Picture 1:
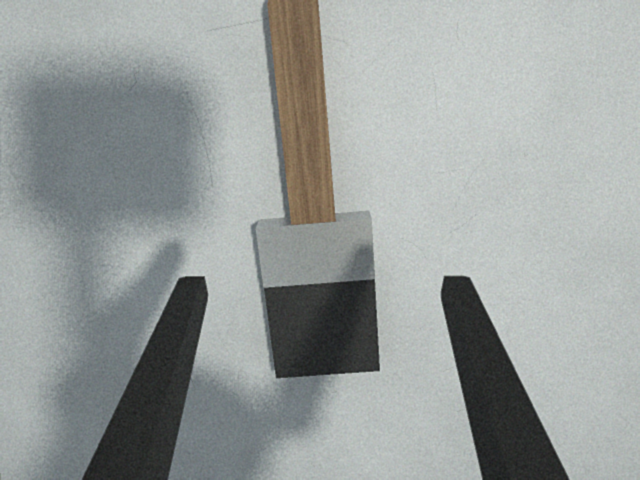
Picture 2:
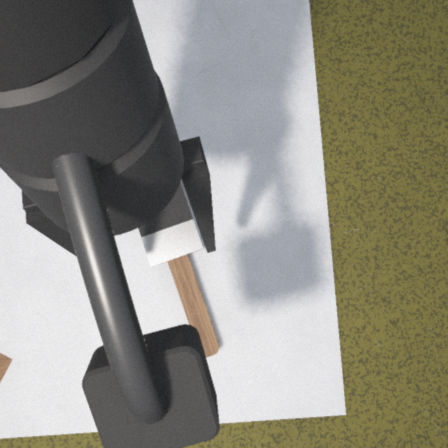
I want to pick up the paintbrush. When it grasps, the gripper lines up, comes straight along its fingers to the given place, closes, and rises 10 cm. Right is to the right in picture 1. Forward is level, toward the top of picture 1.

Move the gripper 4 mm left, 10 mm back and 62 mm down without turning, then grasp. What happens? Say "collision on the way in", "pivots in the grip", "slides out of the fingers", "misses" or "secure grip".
misses
